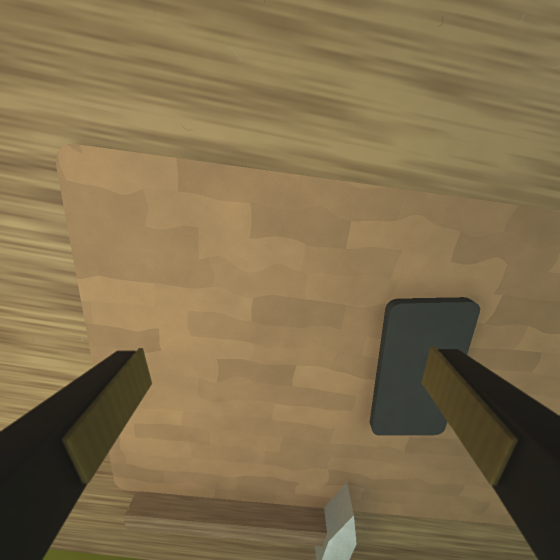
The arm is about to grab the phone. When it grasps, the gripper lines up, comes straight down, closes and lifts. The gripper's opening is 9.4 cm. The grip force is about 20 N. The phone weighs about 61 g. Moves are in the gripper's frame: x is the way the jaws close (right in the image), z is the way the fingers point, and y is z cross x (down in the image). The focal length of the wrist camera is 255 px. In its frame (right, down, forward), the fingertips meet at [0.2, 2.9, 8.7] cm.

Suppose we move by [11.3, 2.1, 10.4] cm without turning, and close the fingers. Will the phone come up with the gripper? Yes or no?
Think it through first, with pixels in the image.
Open fingertips: [373, 292] and [501, 290]
Their height above the table: 0.3 cm
Way in: clear.
The fingers overlap it by 0.5 cm from their tips.
They only catch its edge, so the first finger pushes it aside.
Answer: No

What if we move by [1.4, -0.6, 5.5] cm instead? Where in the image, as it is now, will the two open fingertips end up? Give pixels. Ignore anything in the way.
[223, 286] and [401, 284]

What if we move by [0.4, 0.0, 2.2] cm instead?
[184, 330] and [408, 328]

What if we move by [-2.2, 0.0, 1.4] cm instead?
[111, 341] and [349, 339]

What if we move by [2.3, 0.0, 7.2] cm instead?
[244, 284] and [401, 282]

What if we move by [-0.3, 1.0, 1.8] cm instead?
[168, 354] and [391, 353]

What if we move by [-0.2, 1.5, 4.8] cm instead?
[195, 326] and [370, 325]
